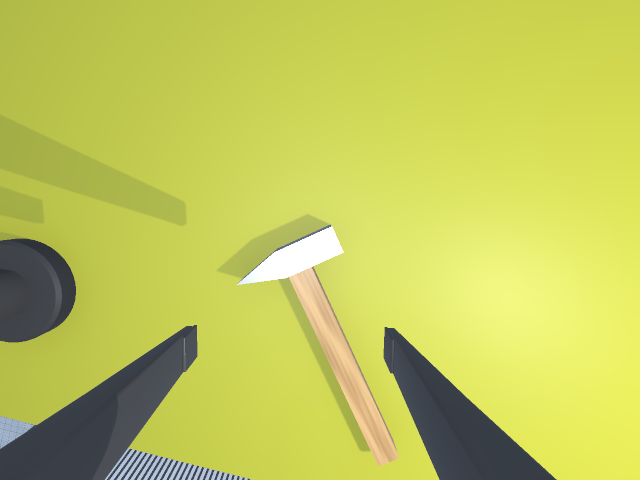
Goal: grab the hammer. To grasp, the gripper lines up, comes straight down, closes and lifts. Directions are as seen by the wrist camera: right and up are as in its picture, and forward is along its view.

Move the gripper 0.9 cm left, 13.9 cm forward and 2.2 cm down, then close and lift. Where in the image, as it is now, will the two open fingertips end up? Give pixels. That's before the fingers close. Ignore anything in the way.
(245, 317) and (344, 318)

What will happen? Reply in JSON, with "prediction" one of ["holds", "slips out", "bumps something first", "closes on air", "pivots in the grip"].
{"prediction": "holds"}
